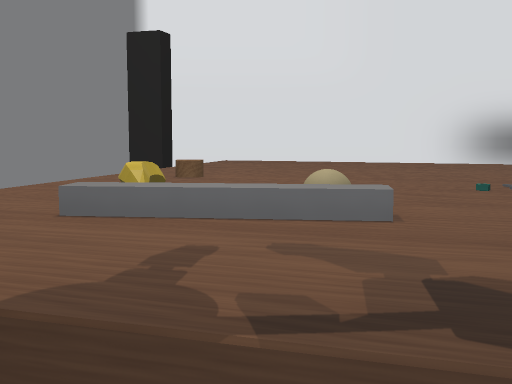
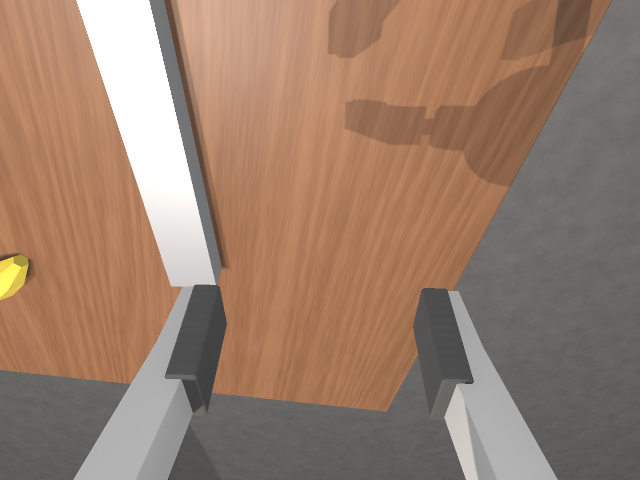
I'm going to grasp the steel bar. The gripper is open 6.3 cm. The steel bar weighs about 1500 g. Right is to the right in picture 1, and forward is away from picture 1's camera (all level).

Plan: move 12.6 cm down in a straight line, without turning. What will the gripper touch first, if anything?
Nothing
